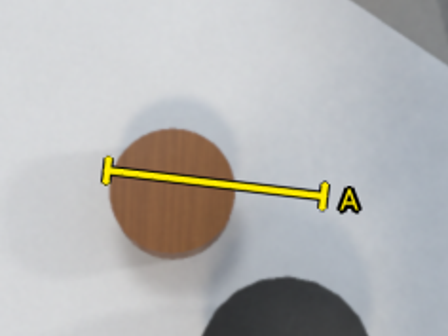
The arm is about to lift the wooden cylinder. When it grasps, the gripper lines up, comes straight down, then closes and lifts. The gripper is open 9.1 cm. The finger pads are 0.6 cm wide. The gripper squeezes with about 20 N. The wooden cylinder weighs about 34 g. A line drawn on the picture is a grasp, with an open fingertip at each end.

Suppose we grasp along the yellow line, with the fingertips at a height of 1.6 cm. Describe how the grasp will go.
It's held firmly, and lifts cleanly.
